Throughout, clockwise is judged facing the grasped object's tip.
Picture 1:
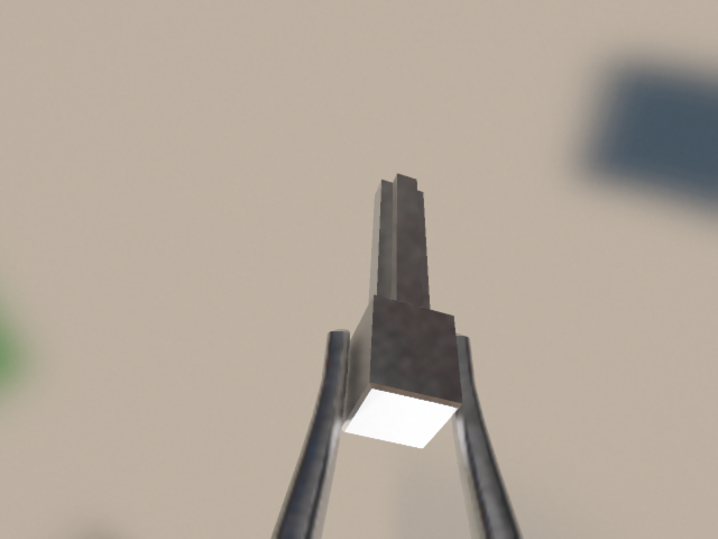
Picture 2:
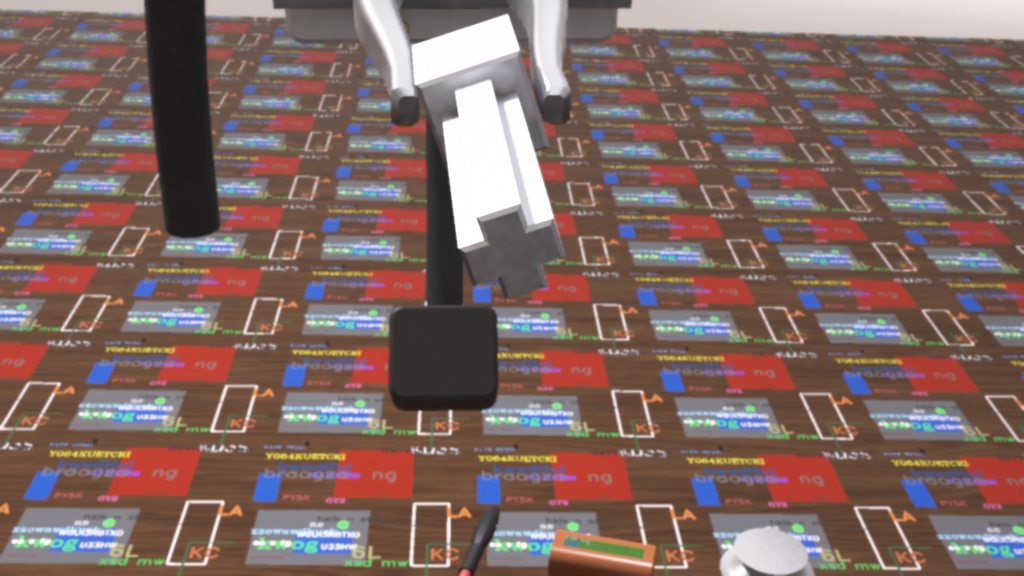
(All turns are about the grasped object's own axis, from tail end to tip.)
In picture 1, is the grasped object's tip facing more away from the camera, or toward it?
Away
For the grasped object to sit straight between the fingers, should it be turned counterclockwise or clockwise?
Clockwise
